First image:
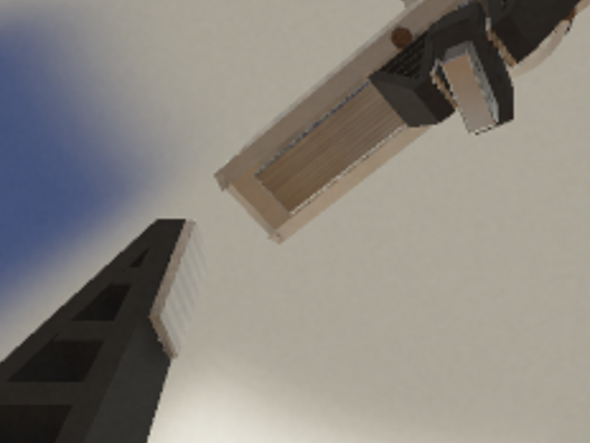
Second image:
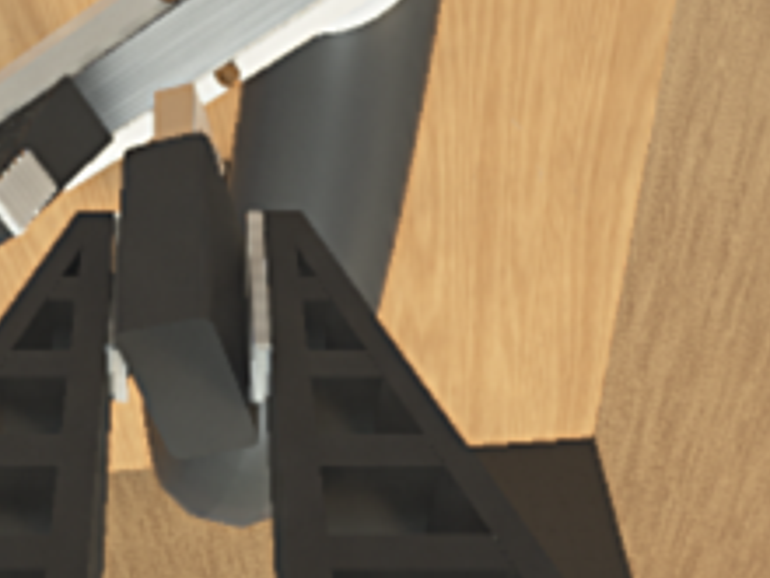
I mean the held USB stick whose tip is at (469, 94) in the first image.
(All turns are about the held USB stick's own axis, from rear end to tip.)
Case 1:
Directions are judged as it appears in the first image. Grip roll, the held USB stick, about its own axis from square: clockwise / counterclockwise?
clockwise
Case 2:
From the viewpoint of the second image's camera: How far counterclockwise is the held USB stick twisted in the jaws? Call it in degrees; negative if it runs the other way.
+16
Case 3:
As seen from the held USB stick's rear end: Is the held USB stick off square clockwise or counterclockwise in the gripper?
counterclockwise
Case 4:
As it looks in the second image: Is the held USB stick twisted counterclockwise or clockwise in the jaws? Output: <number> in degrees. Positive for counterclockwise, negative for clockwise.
+16
